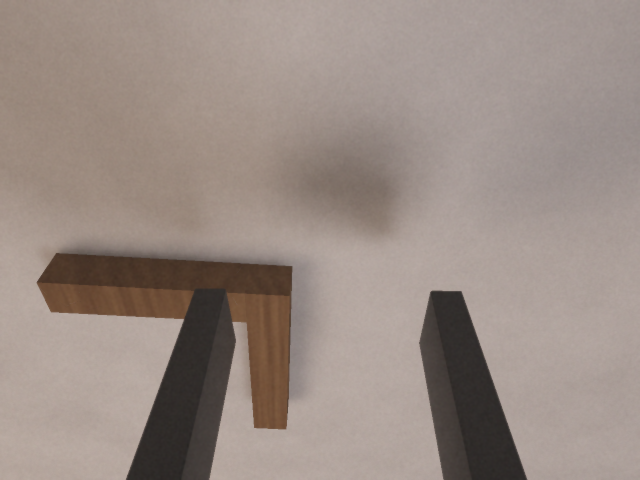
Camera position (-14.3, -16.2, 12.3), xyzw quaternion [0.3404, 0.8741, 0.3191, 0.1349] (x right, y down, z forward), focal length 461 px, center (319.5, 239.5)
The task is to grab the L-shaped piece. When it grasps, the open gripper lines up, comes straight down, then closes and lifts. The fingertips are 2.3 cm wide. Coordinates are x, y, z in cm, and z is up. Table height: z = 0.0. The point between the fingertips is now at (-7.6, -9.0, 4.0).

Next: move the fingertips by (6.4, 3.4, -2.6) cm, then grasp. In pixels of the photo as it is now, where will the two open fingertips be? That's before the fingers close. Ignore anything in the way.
(204, 374) and (332, 375)

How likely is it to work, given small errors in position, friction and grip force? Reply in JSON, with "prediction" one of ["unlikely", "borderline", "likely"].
{"prediction": "borderline"}

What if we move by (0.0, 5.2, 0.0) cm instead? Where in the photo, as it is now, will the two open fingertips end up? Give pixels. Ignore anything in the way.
(354, 394) and (516, 396)

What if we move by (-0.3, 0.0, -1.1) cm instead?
(245, 281) and (428, 283)
